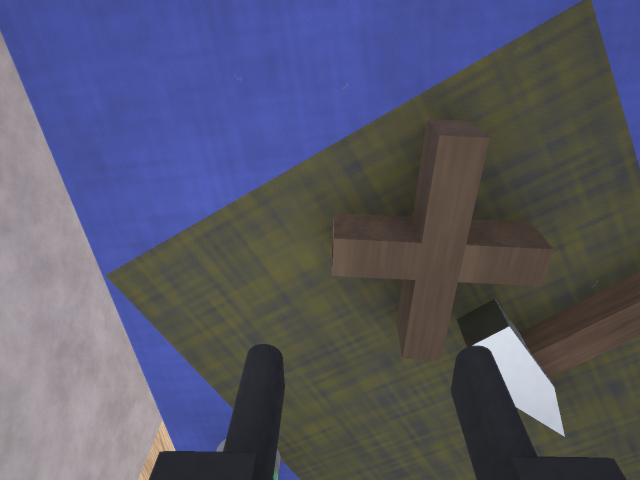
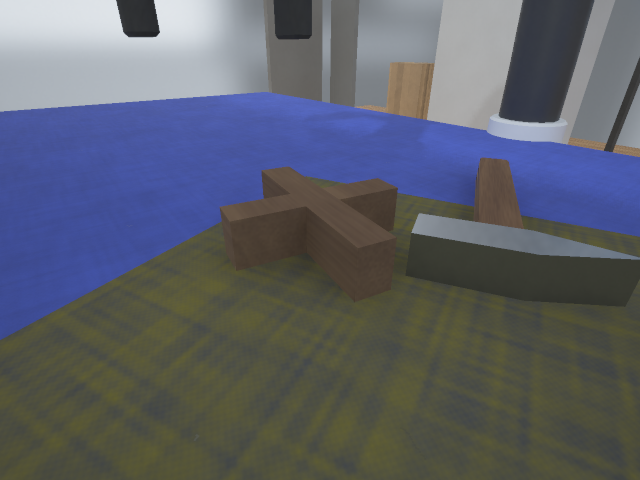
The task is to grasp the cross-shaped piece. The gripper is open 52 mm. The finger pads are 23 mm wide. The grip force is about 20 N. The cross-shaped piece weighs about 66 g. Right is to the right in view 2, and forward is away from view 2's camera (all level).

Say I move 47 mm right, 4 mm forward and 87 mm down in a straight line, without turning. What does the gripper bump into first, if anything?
The cross-shaped piece
